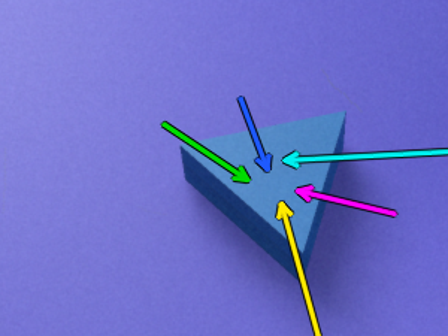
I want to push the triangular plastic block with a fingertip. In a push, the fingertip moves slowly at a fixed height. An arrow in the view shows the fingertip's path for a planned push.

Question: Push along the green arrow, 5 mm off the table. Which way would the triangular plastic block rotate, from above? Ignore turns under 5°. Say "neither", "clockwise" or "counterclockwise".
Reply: counterclockwise
